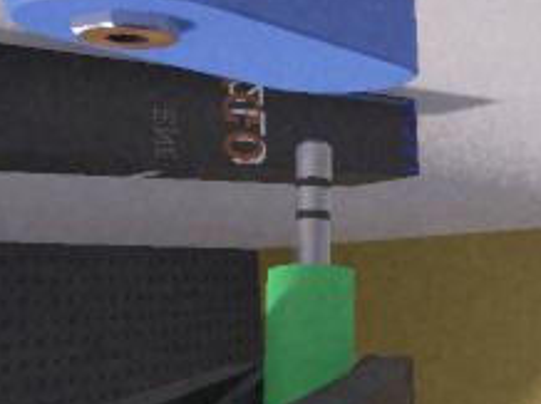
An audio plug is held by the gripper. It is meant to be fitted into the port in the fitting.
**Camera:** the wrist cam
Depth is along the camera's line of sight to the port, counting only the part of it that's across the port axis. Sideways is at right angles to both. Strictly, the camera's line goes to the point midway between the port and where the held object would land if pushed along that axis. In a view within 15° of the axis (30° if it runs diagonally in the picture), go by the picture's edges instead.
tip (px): [314, 143]
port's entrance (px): [127, 38]
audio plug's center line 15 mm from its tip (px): [311, 281]
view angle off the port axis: 76°
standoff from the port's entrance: 11.1 mm
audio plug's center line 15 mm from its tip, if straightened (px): [321, 283]
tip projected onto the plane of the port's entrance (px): [309, 40]
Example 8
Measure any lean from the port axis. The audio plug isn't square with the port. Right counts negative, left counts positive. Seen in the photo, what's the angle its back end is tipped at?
4°
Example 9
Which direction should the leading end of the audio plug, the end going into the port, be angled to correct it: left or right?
left
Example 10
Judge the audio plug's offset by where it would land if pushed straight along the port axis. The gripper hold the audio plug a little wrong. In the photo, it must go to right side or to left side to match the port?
Left side
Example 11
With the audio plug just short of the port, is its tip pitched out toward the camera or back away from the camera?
Back away from the camera
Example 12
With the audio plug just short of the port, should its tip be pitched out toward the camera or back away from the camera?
Out toward the camera
